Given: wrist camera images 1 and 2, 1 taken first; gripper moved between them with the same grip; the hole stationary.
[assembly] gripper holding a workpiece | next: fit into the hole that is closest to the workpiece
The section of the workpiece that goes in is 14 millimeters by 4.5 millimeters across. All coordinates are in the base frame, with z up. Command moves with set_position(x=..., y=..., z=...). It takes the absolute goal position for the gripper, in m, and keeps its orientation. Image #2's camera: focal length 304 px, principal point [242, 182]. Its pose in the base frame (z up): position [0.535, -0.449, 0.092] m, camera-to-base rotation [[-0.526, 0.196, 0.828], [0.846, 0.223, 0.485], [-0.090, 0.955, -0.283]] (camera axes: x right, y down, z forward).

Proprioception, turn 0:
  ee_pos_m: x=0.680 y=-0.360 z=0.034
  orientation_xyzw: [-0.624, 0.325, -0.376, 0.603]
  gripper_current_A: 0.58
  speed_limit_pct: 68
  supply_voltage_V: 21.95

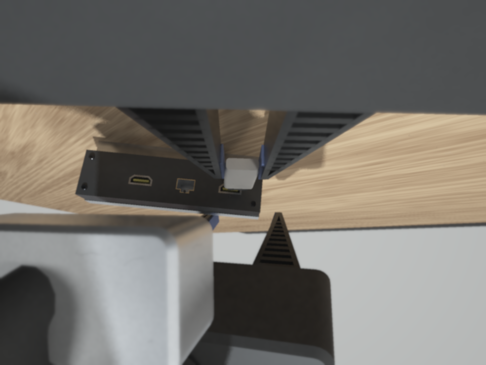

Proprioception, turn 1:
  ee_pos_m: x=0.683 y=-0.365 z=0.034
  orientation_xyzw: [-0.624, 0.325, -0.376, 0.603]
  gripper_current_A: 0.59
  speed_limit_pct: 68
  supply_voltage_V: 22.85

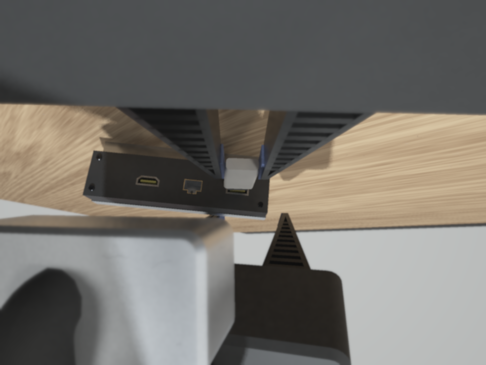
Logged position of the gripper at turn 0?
x=0.680 y=-0.360 z=0.034
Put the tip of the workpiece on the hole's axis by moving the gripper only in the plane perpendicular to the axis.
set_position(x=0.683, y=-0.365, z=0.034)
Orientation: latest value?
[-0.624, 0.325, -0.376, 0.603]
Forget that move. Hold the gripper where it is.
set_position(x=0.683, y=-0.365, z=0.034)
